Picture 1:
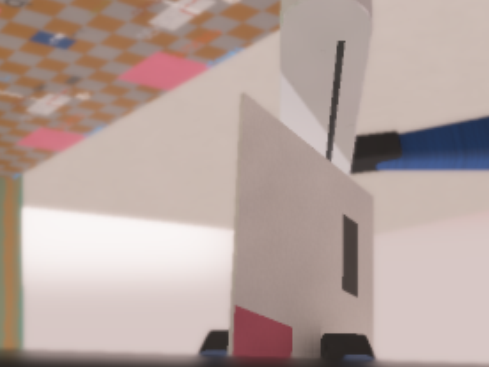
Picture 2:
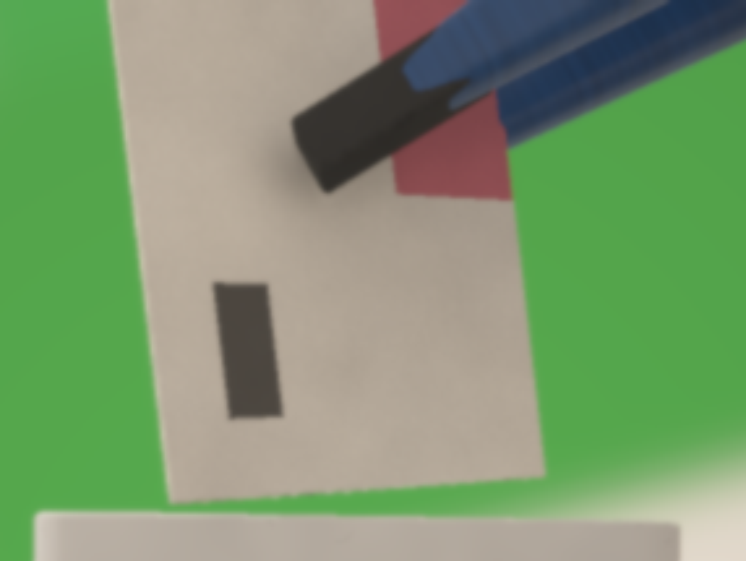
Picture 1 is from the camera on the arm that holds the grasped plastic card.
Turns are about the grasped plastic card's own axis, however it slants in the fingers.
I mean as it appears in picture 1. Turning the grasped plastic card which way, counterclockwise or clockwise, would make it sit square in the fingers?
clockwise

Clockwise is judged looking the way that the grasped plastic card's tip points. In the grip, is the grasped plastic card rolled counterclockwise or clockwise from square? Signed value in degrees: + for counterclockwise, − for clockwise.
30

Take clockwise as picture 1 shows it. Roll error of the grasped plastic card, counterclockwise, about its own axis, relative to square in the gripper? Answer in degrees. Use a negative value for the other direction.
30

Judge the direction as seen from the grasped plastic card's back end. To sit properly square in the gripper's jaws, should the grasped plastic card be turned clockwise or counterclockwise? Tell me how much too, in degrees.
30° clockwise
